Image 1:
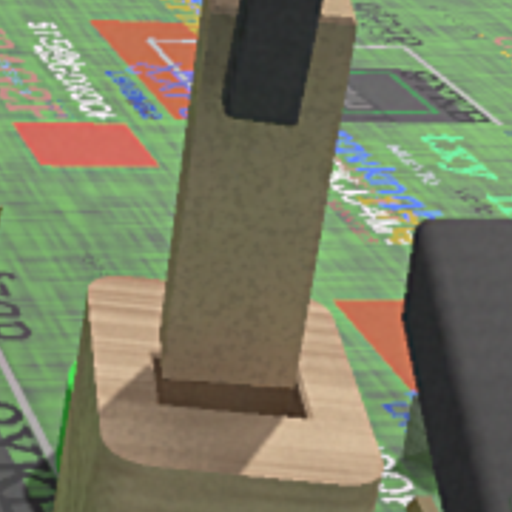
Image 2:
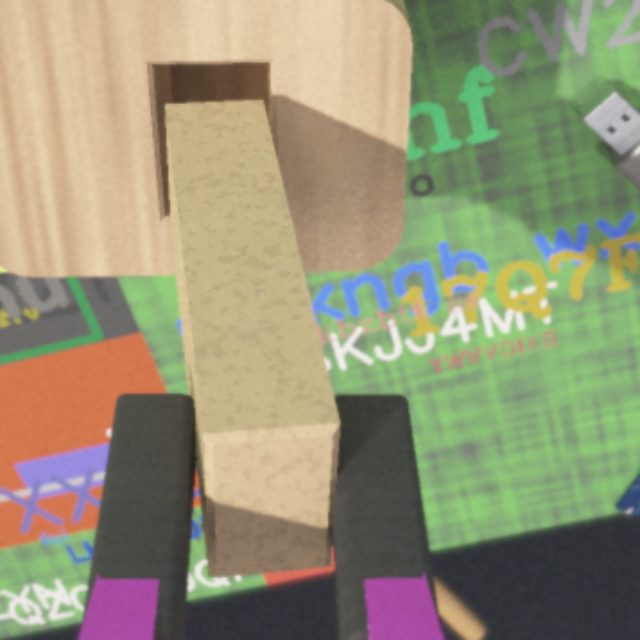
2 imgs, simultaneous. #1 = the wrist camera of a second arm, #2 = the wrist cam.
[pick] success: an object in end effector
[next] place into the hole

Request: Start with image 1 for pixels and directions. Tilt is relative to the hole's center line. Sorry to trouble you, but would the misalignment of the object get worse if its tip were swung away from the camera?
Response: Yes
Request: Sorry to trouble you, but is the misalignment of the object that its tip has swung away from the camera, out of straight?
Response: Yes
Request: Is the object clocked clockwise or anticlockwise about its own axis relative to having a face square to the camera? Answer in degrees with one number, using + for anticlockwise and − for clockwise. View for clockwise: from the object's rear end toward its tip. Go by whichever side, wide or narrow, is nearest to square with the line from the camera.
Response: 9
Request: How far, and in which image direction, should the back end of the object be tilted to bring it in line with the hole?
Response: 2° to the right
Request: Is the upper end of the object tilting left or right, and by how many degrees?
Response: Left, 2 degrees
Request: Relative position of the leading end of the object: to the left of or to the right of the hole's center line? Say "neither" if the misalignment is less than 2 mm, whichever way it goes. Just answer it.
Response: neither
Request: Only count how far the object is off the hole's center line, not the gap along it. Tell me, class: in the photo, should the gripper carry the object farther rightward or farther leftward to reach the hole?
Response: It should carry it farther rightward.
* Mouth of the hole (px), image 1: [229, 384]
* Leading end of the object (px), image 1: [225, 363]
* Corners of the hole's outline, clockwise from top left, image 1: [152, 353], [294, 367], [309, 417], [160, 402]
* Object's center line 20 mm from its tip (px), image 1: [239, 268]
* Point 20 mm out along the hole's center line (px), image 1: [248, 284]
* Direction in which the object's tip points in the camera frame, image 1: [-0.10, 0.87, 0.48]
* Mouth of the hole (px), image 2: [215, 144]
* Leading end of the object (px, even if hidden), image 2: [215, 166]
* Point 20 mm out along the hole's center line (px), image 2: [211, 210]
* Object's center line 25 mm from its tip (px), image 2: [230, 261]
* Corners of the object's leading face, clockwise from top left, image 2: [171, 106], [256, 102], [255, 221], [176, 226]
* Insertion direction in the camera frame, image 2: [-0.02, -0.60, 0.80]
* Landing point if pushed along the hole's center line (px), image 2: [216, 153]
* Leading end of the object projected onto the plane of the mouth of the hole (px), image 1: [221, 383]
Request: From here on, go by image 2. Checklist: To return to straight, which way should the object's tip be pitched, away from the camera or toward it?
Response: The tip should be pitched 2° away from the camera.
